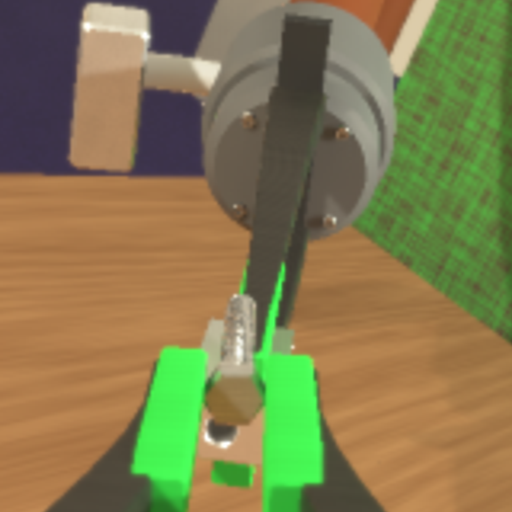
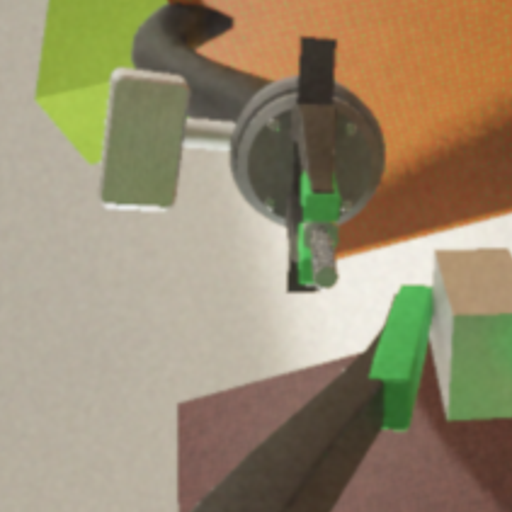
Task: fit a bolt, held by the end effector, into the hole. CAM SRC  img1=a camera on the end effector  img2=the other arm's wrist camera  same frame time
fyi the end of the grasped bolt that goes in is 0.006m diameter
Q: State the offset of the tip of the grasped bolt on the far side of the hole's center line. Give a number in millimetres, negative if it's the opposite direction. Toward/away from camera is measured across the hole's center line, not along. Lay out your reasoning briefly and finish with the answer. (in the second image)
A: The second image: leading end at (326, 278), hole at (471, 281)
The first image: leading end at (241, 307), hole at (221, 430)
Let g be the gap along the axis, d the offset away from the second image's camera, and s the offset to the right in the second image
s ≈ -32.3 mm
In the second image it looks 13.1 mm out along the axis: 0.4 g - 0.89 d - 0.2 s = 13.1
In the first image it looks -24.2 mm out along the axis: 0.5 g + 0.04 d + 0.86 s = -24.2
Solving: g = 7.5 mm, d = -4.1 mm
So: -4.1
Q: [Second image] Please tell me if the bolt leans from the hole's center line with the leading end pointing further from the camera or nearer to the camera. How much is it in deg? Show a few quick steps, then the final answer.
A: Leading end at (326, 278)
30 mm back along its center line: (322, 245)
If it were straight, that would be at (330, 236)
The difference has a component of 7.2 px further from the camera
At about 3.57 px/mm, that's 7.2 / 3.57 = 2.0 mm
Its rear end leans asin(2.0 / 30) = 4° that way, so its leading end points nearer to the camera
So: nearer, 4°
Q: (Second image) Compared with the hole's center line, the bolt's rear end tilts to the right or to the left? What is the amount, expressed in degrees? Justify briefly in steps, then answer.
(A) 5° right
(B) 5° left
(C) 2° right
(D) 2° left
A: Leading end at (326, 278)
30 mm back along its center line: (322, 245)
If it were straight, that would be at (330, 236)
The difference has a component of 9.2 px to the left
At about 3.89 px/mm, that's 9.2 / 3.89 = 2.4 mm
Its rear end leans asin(2.4 / 30) = 5° that way, so its leading end points to the right
So: B
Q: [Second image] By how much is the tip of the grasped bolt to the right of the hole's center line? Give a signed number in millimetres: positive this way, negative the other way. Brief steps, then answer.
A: Leading end at (326, 278), hole at (471, 281)
Gap along the axis ≈ 7.6 mm
Pushed straight in, it lands at (325, 290)
Its miss has a component of 146.1 px to the left
Scale that way ≈ 4.52 px/mm
Offset = 146.1 / 4.52 = 32.3 mm
So: -32.3
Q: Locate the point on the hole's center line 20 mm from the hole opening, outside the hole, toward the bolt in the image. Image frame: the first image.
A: (207, 481)
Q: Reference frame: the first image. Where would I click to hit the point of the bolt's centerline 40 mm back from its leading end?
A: (234, 389)
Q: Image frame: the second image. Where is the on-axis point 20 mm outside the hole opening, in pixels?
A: (460, 252)
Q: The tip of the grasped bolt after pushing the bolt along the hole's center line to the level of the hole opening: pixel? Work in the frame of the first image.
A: (245, 293)
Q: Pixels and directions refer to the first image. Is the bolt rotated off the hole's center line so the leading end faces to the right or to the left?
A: left
